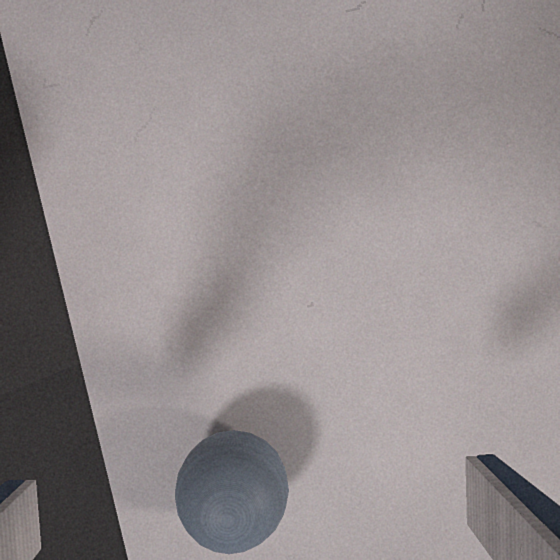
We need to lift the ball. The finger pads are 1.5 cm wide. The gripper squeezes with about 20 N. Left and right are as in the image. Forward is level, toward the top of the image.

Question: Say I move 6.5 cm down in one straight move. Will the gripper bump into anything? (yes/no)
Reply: yes

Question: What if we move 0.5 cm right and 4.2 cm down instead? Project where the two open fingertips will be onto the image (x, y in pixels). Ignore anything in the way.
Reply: (124, 436) and (424, 420)
